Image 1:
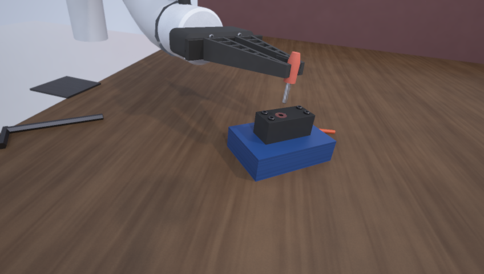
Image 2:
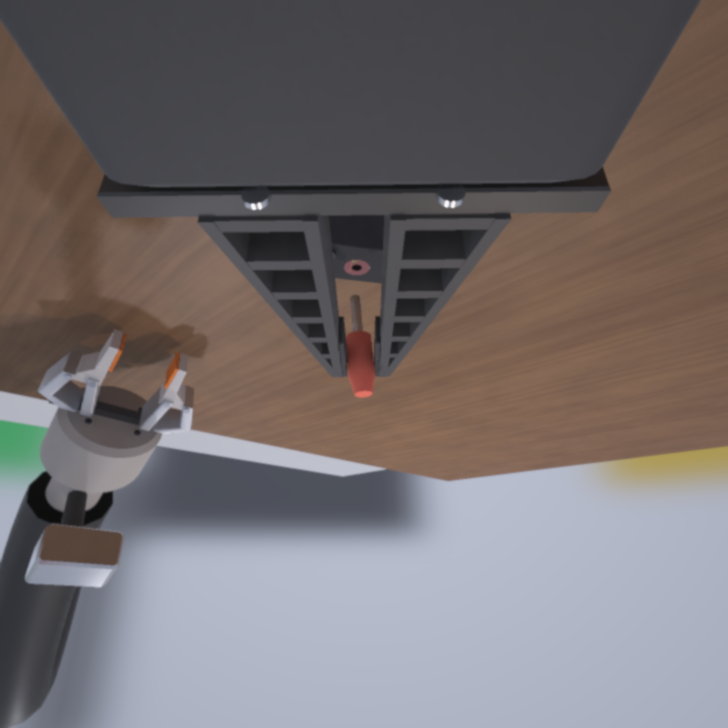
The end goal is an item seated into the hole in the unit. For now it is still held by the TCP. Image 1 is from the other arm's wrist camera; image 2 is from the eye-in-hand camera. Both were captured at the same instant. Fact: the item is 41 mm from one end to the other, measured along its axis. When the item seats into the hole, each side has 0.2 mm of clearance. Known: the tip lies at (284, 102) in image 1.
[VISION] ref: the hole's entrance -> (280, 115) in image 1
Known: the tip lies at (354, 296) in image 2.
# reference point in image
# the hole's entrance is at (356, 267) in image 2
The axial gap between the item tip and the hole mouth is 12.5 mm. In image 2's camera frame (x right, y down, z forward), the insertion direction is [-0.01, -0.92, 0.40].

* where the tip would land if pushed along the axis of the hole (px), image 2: (354, 270)
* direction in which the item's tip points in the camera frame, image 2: [-0.08, -0.91, 0.40]
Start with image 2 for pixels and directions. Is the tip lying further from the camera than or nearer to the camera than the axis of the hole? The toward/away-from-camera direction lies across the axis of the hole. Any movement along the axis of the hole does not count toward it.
further
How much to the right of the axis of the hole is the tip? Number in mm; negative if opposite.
-0.8
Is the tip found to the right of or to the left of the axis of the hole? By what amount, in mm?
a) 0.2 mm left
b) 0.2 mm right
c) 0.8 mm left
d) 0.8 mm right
c
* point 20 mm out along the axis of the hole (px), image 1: (284, 93)
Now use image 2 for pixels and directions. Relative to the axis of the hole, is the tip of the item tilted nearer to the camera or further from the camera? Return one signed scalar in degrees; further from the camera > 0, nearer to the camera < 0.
0
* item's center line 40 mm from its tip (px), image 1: (295, 53)
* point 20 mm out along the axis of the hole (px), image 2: (356, 310)
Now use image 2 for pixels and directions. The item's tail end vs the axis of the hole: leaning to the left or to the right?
right
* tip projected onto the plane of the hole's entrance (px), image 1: (281, 116)
